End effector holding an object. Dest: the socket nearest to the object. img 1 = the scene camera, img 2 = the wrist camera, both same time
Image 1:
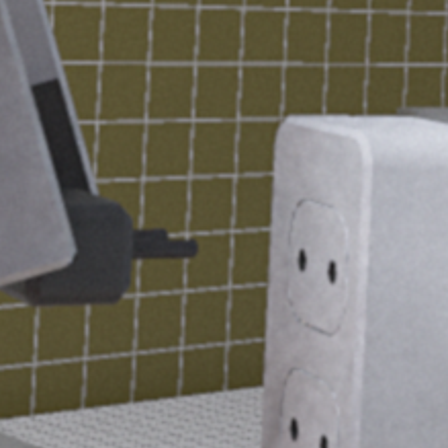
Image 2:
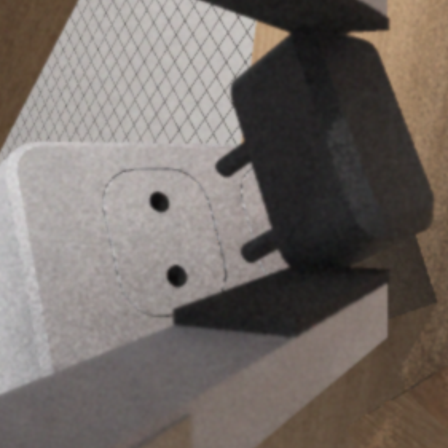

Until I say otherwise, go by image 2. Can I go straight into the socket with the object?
Not yet. Swing the object's tail end 2.3° down in the image, pivoting on its tip. Move the object 2.0 mm up in the image and 6.5 mm farther from the camera. Then push it straight in.
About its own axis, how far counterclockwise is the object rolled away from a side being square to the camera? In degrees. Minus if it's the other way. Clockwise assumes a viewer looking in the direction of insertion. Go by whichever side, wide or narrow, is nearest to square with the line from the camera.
-21.5
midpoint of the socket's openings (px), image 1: (317, 266)
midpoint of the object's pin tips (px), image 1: (180, 243)
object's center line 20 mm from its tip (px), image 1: (97, 244)
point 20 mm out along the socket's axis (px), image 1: (237, 267)
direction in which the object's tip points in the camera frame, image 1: [0.87, 0.05, 0.48]
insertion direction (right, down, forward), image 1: [0.89, 0.05, 0.45]
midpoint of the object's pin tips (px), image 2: (235, 211)
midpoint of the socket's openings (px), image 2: (168, 238)
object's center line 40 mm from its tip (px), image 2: (369, 125)
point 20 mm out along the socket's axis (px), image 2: (215, 211)
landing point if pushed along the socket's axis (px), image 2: (152, 257)
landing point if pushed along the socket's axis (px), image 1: (311, 241)
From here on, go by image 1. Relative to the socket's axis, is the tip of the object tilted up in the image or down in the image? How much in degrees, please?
up, 0.3°
